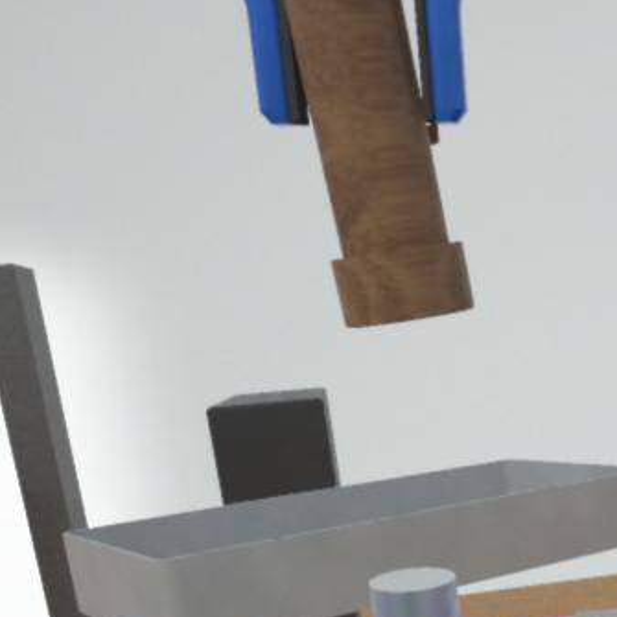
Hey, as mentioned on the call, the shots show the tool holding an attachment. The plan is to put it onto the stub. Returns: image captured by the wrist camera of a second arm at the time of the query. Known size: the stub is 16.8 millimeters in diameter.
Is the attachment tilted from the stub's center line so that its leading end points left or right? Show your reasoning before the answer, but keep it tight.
Leading end at [410, 317]
50 mm back along its center line: [347, 19]
If it were straight, that would be at [378, 17]
The difference has a component of 30.9 px left
At about 5.99 px/mm, that's 30.9 / 5.99 = 5.2 mm
Its rear end leans asin(5.2 / 50) = 6° that way, so its leading end points right
Final answer: right
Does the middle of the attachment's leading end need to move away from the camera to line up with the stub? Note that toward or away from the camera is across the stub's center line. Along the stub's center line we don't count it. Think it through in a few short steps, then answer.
Leading end at [410, 317], stub at [412, 579]
Gap along the axis ≈ 49.6 mm
Pushed straight on, it lands at [438, 573]
Its miss has a component of 3.4 px away from the camera
Scale that way ≈ 1.34 px/mm
Offset = 3.4 / 1.34 = 2.5 mm
Final answer: no
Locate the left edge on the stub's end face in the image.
[368, 583]
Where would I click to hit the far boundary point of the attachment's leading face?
[409, 314]
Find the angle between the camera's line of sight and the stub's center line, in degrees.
75°
